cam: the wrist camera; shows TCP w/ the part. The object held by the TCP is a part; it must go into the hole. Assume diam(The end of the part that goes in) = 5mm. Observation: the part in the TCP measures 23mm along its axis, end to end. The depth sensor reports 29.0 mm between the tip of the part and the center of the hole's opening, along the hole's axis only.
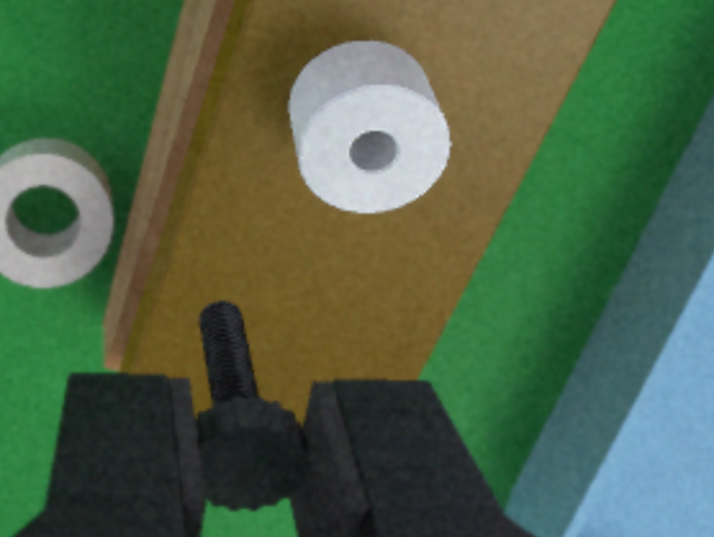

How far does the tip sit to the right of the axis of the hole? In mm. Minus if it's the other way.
-21.4
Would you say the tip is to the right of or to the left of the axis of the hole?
left
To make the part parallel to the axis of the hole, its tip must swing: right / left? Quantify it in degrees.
right, 5°
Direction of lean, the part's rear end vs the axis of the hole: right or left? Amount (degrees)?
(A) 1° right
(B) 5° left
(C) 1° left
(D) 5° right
D
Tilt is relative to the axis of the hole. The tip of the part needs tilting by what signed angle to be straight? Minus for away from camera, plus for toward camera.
-3°
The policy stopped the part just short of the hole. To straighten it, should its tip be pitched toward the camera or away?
Its tip should be pitched away from the camera.
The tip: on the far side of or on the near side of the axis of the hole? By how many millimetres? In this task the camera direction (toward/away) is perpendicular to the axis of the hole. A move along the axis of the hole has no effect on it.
far side, 0.5 mm
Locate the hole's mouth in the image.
[373, 152]
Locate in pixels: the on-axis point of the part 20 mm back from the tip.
[244, 450]
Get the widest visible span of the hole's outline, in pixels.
48 px
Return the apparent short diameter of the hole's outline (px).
39 px
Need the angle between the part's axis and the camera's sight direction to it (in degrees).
41°
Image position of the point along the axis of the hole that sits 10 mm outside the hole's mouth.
[385, 193]
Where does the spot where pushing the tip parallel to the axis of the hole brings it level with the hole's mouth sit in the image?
[213, 182]
